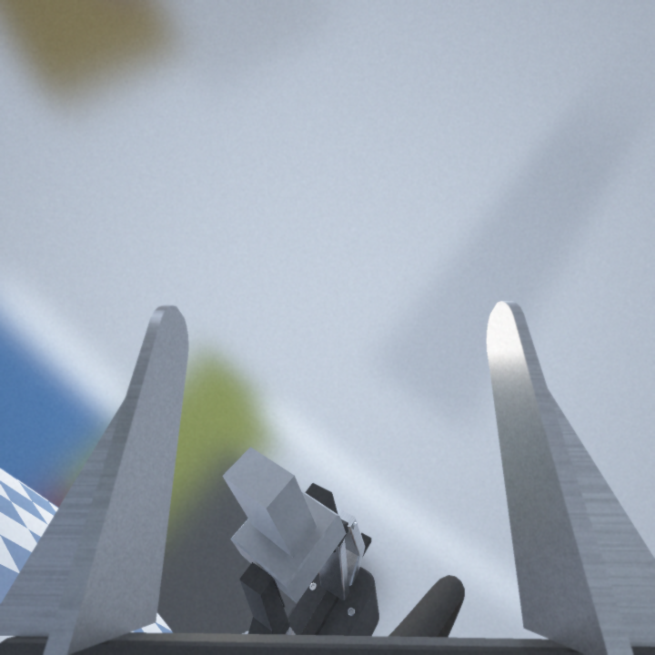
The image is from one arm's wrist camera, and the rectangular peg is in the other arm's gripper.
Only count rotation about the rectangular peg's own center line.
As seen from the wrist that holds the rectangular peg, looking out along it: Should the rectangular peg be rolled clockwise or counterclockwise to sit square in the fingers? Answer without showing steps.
Clockwise
